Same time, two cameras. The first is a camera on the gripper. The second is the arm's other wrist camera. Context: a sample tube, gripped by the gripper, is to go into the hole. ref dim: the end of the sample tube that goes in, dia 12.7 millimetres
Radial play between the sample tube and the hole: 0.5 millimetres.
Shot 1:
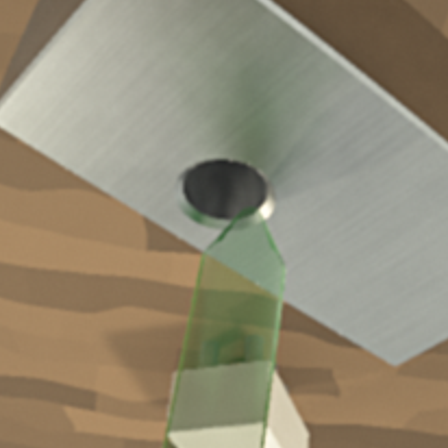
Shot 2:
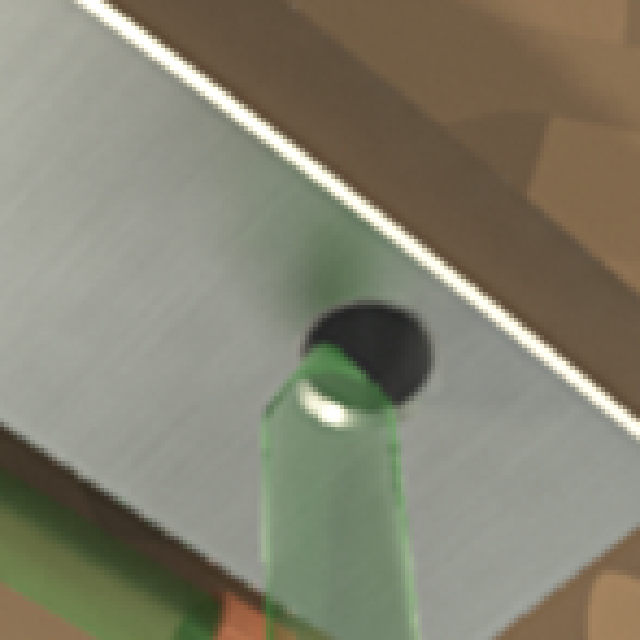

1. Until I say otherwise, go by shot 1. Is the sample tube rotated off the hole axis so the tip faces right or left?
right
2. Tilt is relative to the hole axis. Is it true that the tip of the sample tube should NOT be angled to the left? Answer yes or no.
no
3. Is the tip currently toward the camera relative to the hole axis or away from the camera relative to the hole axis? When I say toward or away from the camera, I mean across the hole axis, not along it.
away
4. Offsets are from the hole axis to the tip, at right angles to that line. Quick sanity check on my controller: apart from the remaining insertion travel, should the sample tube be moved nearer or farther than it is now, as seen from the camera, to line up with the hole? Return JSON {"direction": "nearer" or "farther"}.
{"direction": "nearer"}
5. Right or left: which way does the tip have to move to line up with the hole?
left
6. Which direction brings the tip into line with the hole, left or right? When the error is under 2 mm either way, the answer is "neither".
left
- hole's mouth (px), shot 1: (224, 195)
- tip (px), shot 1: (251, 213)
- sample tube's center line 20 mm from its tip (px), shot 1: (235, 312)
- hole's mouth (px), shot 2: (367, 365)
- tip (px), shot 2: (324, 357)
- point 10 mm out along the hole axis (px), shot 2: (367, 422)
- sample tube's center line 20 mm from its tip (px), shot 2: (332, 483)
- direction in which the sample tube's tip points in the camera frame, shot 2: [-0.05, -0.73, 0.69]
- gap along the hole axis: 1.7 mm
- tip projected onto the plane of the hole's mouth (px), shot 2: (324, 348)
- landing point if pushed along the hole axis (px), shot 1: (252, 205)
